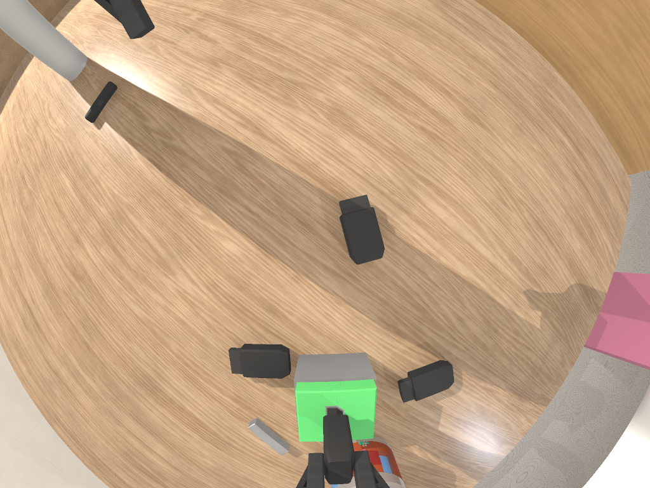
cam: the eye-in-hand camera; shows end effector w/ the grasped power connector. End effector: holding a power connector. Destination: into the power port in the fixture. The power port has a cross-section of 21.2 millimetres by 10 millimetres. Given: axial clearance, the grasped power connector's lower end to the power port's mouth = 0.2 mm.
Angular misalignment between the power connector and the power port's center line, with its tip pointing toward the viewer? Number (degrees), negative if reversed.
0
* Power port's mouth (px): [335, 419]
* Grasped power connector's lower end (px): [334, 420]
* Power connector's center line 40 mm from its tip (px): [338, 464]
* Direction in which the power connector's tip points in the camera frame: [-0.02, 0.02, 1.00]
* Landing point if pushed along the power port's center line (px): [334, 420]
